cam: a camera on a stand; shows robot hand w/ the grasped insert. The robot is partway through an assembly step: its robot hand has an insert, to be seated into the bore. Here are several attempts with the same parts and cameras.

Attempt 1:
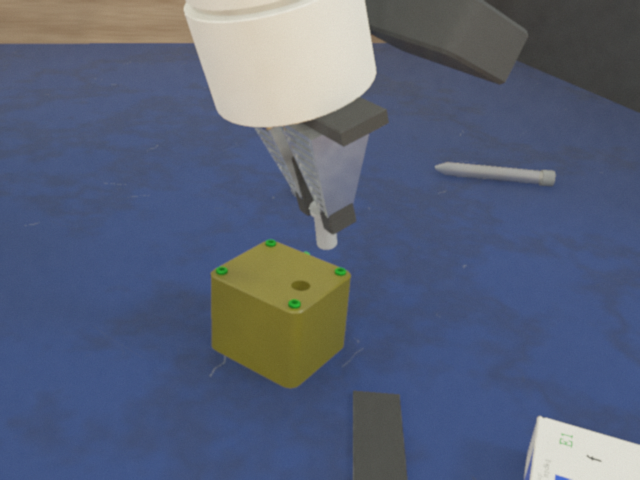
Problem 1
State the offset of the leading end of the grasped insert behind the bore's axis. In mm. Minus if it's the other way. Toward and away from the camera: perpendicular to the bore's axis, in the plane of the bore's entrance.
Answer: -6
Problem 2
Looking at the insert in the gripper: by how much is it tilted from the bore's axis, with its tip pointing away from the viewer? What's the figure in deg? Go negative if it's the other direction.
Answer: 14.2
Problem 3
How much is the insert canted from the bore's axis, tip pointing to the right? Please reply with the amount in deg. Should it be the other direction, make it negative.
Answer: 7.6
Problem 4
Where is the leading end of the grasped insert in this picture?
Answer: [327, 242]
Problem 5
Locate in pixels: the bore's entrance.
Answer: [300, 285]
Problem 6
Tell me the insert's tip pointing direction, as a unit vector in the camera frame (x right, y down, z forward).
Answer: [0.08, 0.74, 0.67]

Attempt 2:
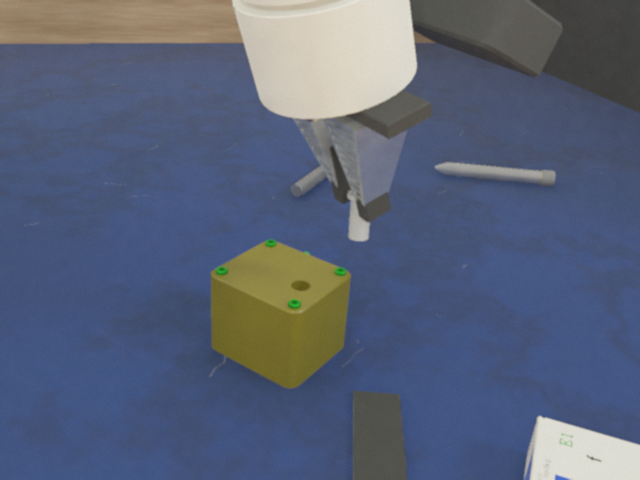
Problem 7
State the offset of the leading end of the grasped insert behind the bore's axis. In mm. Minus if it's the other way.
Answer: -2
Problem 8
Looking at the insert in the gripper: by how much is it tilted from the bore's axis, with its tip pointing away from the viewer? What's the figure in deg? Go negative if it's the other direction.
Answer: -5.4
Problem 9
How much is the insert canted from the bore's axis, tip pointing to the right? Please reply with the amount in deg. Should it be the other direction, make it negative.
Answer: 1.6
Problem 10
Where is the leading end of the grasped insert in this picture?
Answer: [358, 237]
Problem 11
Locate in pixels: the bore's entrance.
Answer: [300, 285]
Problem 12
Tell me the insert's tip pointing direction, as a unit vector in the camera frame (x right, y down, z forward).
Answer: [-0.04, 0.92, 0.38]

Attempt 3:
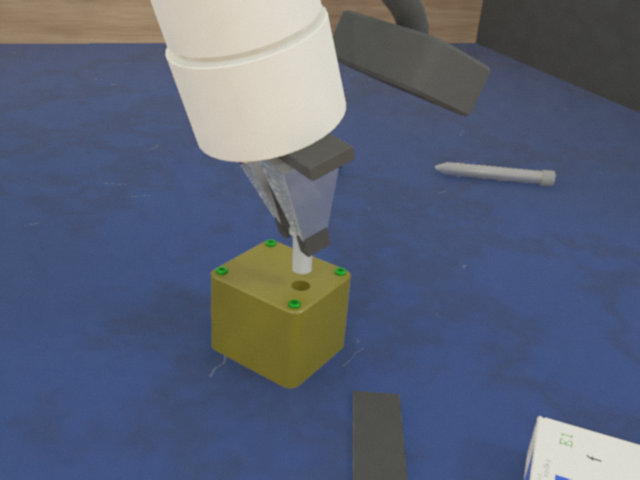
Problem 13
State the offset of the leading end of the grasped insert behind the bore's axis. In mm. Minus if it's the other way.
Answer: 0
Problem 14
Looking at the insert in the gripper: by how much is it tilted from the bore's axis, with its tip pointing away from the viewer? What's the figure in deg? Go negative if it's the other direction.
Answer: -3.8
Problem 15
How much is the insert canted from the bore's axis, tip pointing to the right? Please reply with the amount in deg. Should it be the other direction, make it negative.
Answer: 2.2
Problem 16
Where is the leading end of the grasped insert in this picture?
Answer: [302, 269]
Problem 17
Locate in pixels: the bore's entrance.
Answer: [300, 285]
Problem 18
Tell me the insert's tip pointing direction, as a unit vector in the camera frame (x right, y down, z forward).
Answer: [-0.03, 0.91, 0.41]

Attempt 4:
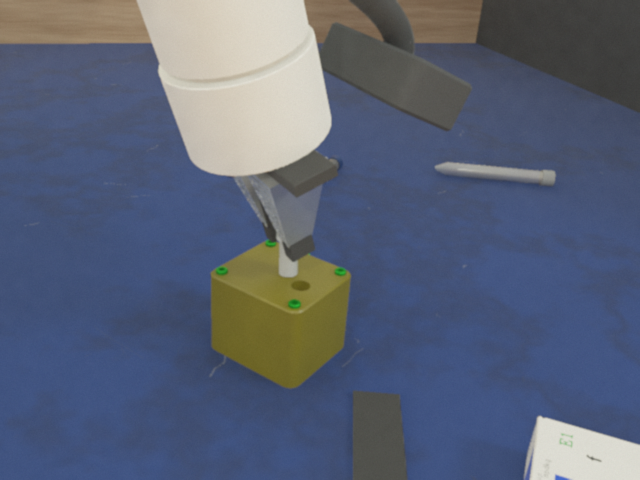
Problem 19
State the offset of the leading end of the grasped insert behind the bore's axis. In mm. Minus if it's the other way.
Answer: 11
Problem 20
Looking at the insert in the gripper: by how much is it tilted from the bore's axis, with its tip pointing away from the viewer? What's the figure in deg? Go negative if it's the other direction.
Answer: -2.5
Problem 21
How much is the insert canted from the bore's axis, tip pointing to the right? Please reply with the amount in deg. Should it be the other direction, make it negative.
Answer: 1.5
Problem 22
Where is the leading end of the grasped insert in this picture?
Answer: [288, 272]
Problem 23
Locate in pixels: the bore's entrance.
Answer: [300, 285]
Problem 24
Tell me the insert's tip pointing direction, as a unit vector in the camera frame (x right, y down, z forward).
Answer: [-0.04, 0.90, 0.43]

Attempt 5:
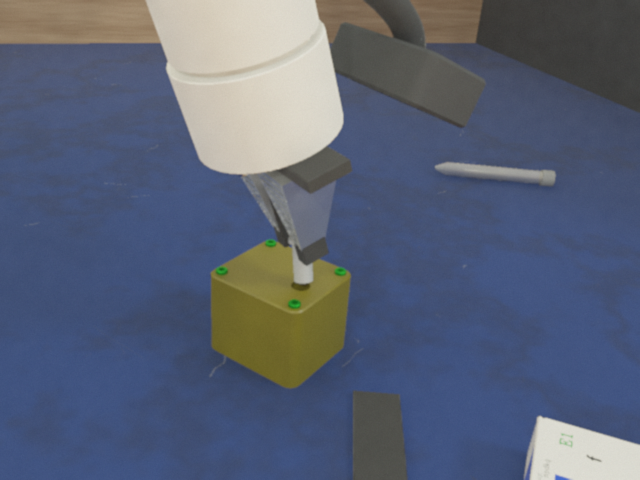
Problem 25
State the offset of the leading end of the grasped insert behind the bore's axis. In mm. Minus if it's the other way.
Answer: -1
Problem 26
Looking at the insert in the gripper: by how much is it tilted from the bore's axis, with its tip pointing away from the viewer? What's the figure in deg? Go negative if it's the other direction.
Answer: -12.2
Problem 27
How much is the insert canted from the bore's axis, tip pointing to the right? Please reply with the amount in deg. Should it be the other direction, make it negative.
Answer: 6.5
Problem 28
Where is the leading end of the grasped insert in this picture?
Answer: [303, 280]
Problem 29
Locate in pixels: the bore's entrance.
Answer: [300, 285]
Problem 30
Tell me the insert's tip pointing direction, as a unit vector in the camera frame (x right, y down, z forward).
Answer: [0.05, 0.96, 0.27]

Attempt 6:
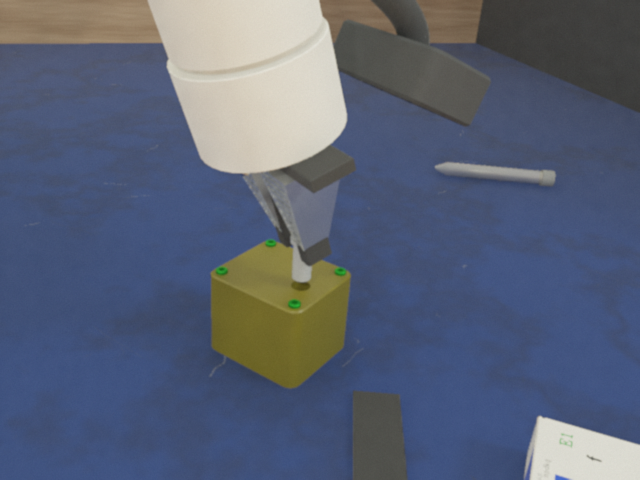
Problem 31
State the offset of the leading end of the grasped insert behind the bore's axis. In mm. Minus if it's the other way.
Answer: 0
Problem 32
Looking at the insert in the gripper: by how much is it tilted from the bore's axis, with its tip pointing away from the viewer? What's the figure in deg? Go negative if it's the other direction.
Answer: 0.0
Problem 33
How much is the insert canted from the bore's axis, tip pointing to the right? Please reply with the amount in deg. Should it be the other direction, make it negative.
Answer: 0.0
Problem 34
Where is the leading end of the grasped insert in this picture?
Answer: [301, 276]
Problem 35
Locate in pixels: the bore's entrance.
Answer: [300, 285]
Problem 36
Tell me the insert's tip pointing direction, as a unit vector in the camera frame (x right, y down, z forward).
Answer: [-0.07, 0.88, 0.47]

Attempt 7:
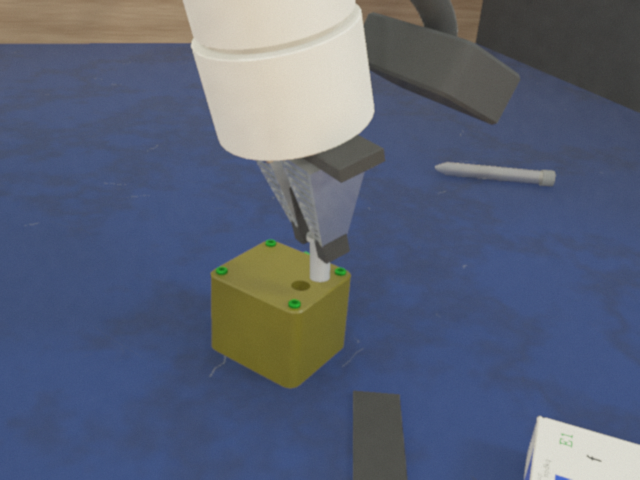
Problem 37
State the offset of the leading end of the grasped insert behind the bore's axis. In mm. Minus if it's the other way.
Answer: -11
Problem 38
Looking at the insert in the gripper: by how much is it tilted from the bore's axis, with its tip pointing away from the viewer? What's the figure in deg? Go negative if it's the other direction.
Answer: -5.1
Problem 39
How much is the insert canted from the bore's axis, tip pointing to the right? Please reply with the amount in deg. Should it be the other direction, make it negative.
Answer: 3.1
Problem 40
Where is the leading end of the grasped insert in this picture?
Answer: [319, 277]
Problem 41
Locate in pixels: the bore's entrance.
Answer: [300, 285]
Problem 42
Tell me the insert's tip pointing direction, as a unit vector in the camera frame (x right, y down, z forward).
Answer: [-0.01, 0.92, 0.39]

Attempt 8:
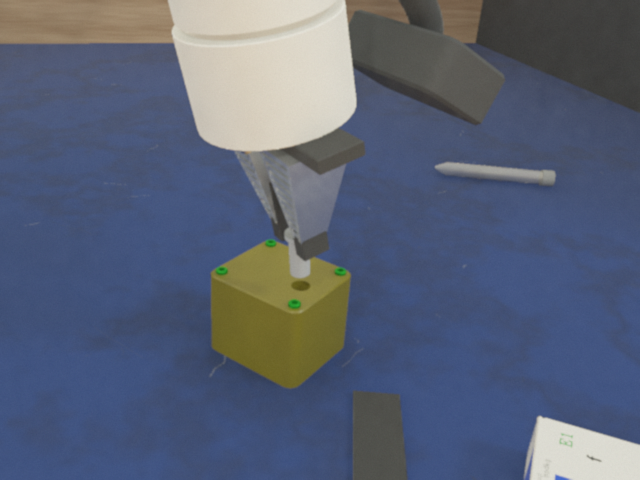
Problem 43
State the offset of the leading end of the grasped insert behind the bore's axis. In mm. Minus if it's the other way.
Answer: -11
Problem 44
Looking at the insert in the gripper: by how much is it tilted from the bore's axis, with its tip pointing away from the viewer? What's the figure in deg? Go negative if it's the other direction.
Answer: 4.8
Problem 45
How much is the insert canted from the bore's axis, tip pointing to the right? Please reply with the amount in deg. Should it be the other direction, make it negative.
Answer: 5.2
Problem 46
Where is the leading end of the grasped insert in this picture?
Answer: [300, 272]
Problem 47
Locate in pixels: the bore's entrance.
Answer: [300, 285]
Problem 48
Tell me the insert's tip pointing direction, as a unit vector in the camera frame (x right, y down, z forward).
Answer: [0.03, 0.84, 0.54]
